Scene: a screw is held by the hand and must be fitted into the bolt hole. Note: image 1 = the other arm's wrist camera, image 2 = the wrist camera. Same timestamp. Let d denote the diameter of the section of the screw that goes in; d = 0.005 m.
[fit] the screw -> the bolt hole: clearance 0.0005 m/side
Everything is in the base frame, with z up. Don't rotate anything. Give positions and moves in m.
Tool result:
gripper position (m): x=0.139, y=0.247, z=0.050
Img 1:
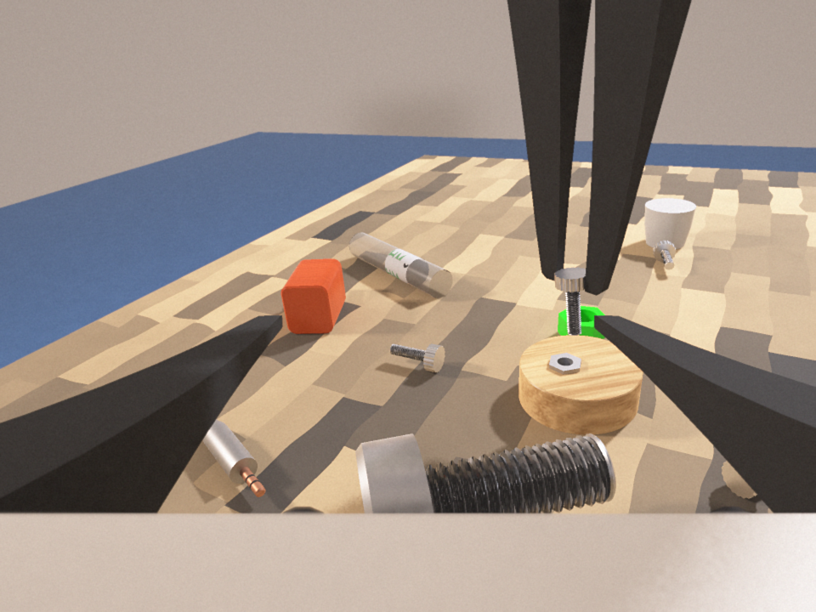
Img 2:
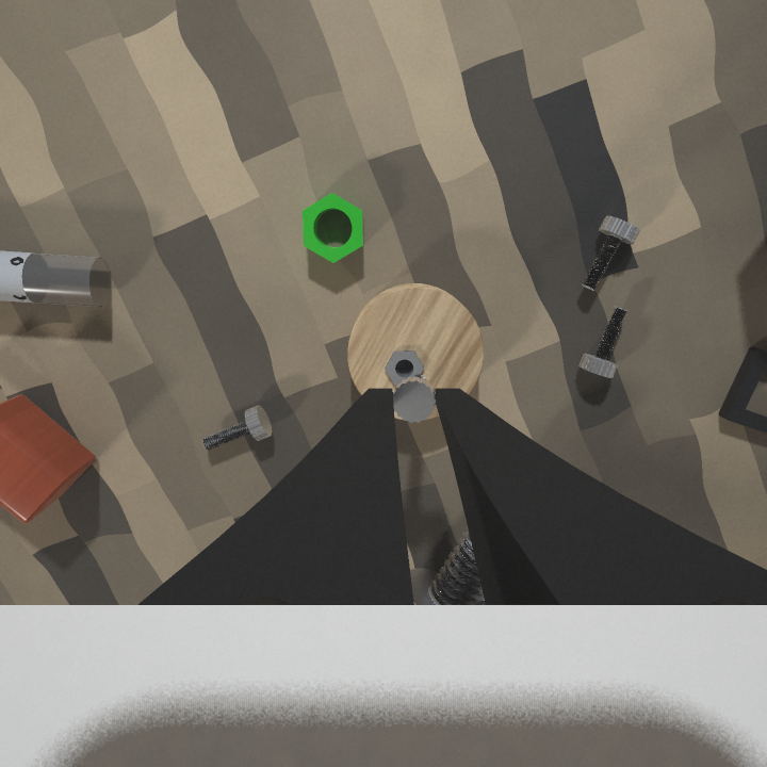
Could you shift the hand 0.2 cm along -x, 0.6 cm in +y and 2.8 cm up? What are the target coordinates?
x=0.137, y=0.253, z=0.078
